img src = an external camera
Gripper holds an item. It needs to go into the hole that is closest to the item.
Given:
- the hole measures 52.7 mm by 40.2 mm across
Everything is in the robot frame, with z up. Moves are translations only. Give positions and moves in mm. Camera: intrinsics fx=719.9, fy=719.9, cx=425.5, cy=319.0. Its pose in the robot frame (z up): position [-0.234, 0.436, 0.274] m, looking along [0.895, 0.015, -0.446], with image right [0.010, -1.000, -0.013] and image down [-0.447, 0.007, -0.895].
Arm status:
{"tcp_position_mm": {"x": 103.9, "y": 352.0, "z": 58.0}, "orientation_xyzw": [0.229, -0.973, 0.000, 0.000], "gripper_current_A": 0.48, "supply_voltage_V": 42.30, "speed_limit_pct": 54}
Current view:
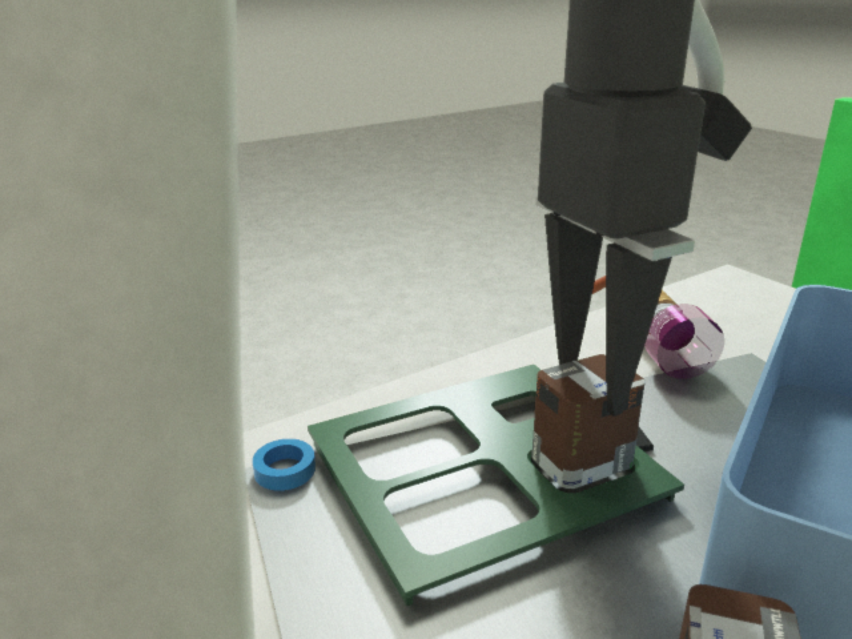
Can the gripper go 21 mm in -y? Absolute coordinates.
{"x": 103.9, "y": 331.0, "z": 58.0}
